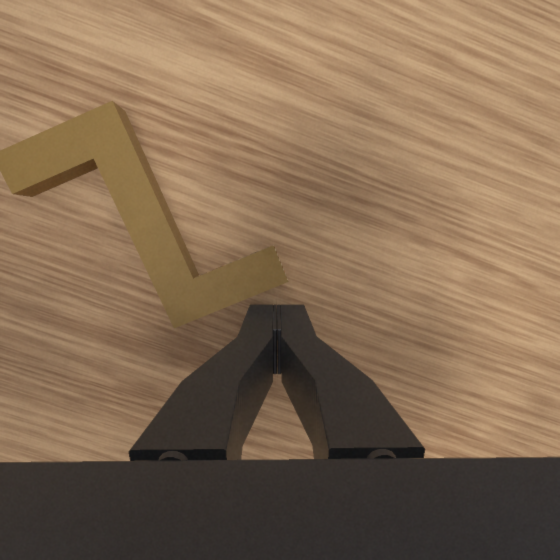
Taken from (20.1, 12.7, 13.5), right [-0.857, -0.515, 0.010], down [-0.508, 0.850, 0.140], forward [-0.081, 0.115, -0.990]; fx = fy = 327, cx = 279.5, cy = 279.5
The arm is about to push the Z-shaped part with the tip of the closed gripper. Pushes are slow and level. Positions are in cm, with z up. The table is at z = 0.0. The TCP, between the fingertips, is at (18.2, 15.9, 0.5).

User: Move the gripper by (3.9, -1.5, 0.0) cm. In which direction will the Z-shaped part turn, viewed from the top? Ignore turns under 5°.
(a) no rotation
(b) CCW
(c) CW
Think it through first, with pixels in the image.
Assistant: The push goes from (277, 324) to (212, 243).
In the image, it goes mostly up.
The center of mass is at (149, 220).
The push's line passes right of the center of mass.
Pushing up, right of the center of mass, turns it counterclockwise.
Answer: b

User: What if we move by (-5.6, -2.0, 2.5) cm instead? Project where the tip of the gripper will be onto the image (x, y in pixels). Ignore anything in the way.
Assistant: (447, 378)

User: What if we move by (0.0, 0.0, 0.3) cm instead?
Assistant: (277, 326)
